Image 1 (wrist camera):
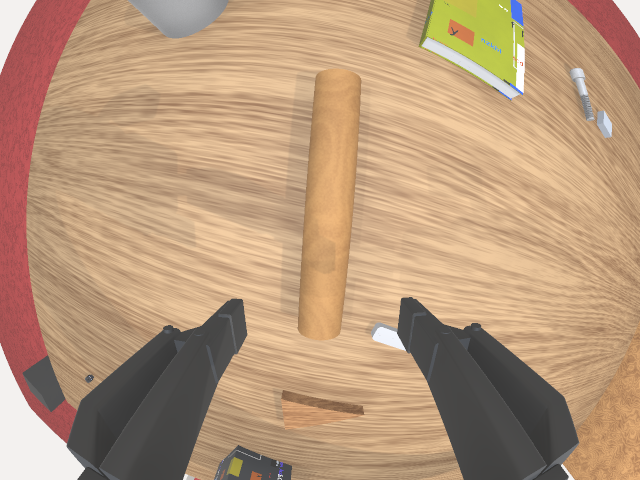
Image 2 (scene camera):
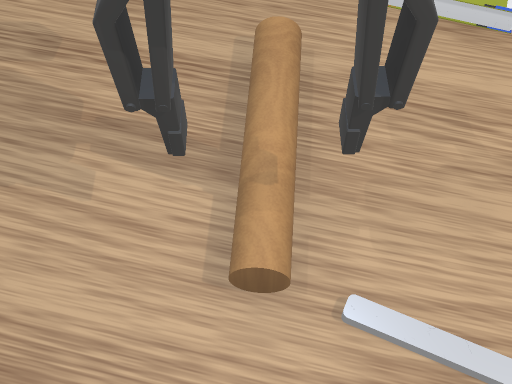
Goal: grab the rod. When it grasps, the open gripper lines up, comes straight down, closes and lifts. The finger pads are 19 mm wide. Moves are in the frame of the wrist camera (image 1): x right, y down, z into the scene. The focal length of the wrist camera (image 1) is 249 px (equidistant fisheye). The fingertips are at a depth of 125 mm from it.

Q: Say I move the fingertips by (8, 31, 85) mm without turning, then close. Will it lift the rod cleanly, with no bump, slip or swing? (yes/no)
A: yes

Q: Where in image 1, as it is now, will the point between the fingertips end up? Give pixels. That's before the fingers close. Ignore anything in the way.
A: (330, 322)

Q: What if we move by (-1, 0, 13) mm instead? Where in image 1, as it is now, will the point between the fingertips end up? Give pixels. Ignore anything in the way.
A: (319, 312)

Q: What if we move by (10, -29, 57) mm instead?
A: (334, 257)

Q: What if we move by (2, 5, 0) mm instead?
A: (326, 328)

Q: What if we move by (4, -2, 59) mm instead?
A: (326, 292)
